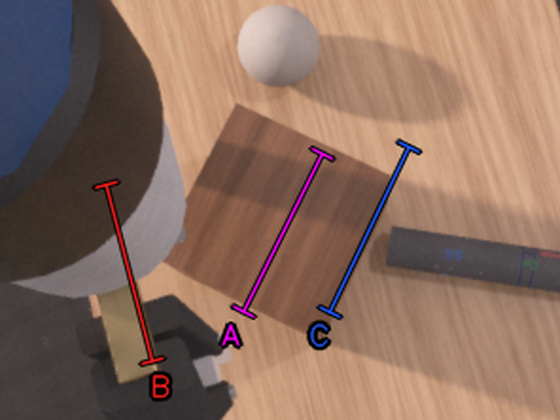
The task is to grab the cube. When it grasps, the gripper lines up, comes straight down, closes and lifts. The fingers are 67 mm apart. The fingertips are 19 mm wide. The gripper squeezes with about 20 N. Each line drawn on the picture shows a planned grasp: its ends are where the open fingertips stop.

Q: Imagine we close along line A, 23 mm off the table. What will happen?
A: It's held firmly, and lifts cleanly.
